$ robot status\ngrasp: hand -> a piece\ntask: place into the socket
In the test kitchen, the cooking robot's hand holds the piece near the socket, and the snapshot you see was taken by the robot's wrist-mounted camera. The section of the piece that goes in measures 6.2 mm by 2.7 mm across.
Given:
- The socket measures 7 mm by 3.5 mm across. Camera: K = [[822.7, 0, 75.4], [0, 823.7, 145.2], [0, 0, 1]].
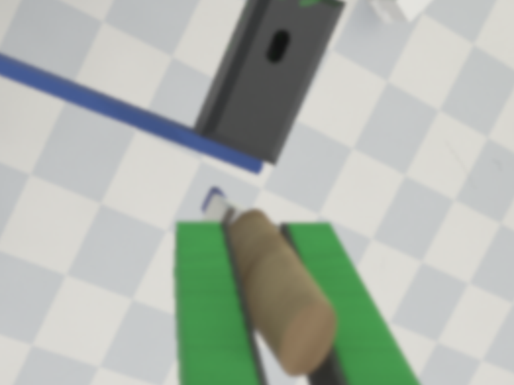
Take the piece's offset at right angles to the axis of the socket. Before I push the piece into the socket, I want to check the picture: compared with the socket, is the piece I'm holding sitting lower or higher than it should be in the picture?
lower

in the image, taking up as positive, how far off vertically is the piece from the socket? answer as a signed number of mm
-30.8 mm

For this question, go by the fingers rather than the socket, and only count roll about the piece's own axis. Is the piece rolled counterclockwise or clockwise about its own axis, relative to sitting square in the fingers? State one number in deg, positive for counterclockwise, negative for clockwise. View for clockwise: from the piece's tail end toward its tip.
-23

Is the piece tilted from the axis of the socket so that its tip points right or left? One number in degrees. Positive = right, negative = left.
-1

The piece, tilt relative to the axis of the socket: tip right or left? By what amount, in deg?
left, 1°

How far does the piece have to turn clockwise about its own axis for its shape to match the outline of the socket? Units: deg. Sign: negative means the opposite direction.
-2

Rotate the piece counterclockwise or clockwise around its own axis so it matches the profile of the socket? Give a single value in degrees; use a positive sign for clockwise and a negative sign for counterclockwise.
-2

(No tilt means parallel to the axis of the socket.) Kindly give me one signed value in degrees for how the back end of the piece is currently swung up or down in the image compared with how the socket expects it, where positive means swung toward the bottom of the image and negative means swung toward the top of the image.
+2°

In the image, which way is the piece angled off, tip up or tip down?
Tip up

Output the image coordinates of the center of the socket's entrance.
(278, 46)

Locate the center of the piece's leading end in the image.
(211, 199)

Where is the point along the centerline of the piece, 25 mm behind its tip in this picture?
(234, 233)

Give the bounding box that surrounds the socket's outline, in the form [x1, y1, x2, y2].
[266, 29, 290, 63]

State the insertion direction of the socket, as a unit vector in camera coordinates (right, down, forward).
[0.03, -0.13, 0.99]

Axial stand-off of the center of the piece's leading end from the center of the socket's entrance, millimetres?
Unclear when looking along the axis: about 0 to 8 mm. A side view would settle it.

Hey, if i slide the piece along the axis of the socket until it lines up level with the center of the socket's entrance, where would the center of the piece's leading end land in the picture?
(210, 198)
